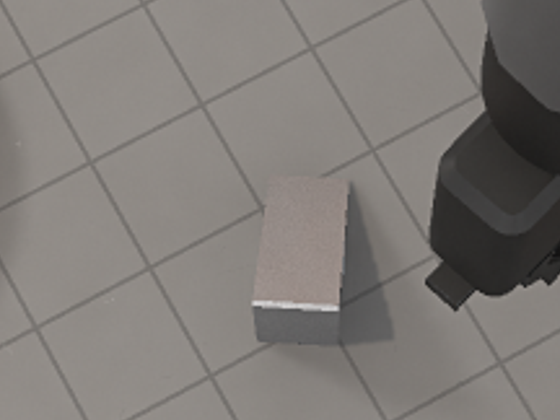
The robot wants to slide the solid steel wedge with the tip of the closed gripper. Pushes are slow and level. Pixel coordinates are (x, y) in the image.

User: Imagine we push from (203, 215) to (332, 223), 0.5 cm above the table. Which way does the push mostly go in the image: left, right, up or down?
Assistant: right

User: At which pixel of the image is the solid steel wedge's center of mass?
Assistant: (301, 272)

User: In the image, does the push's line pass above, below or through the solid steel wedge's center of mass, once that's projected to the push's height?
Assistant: Above it

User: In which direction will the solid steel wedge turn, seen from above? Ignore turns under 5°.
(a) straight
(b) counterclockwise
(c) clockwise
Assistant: c
